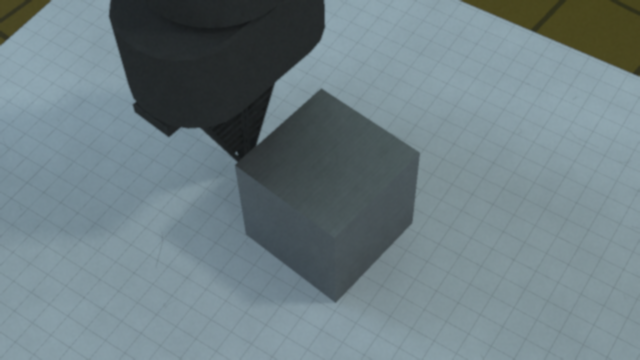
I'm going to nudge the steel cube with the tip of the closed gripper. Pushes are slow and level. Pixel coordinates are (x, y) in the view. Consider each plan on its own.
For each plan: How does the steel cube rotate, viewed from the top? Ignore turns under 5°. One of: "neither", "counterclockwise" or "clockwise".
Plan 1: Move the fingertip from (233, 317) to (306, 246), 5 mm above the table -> neither
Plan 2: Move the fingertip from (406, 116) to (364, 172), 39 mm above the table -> clockwise
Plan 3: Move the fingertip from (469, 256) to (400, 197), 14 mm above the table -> counterclockwise
